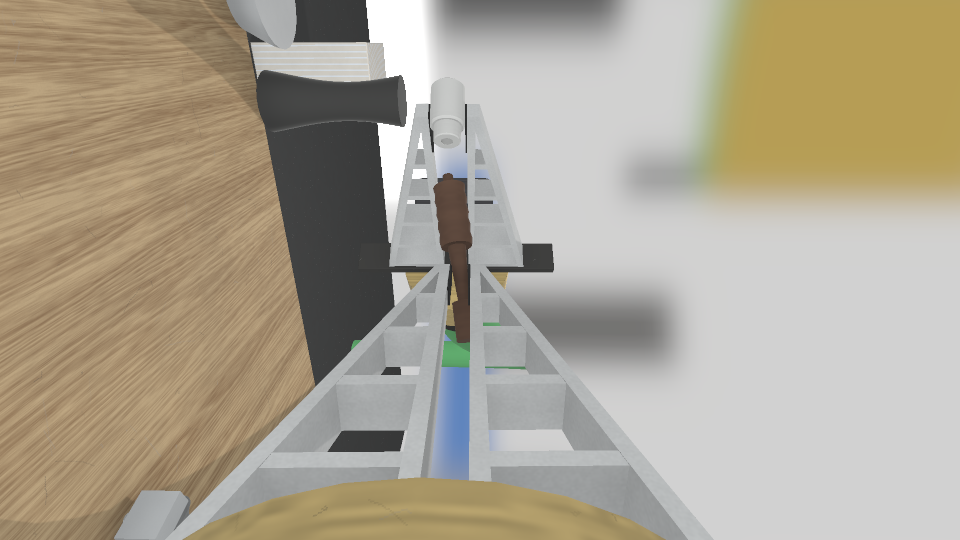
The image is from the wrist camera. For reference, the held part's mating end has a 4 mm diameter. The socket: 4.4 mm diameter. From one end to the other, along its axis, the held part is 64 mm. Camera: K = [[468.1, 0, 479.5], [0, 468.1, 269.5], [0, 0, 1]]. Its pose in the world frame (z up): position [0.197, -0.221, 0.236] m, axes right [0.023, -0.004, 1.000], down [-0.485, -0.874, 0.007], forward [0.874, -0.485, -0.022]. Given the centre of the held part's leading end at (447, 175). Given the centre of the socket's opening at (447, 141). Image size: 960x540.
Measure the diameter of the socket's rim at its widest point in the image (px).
12

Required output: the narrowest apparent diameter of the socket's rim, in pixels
7

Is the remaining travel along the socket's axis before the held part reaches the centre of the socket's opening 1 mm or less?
no

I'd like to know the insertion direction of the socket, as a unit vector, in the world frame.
[0.73, 0.69, -0.02]

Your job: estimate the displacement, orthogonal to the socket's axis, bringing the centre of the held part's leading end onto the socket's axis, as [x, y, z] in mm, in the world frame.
[-5.5, 5.8, 0.3]

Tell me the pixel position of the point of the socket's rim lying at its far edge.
(447, 144)

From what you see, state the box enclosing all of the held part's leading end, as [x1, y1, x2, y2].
[442, 172, 452, 178]

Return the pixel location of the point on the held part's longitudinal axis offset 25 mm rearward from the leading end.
(455, 235)

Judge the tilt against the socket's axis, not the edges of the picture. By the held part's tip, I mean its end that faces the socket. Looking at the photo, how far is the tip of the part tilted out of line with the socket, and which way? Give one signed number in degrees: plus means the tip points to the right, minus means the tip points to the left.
-7°

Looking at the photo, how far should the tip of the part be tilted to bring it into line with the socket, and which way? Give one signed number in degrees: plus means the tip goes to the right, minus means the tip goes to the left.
7°

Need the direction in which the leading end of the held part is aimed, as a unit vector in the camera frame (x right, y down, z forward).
[-0.13, -0.94, 0.30]

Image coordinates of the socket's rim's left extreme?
(441, 141)

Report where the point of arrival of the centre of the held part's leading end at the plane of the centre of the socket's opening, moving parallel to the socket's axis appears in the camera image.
(448, 153)

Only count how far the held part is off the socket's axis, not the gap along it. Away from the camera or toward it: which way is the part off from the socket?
away

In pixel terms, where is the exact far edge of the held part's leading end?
(447, 178)
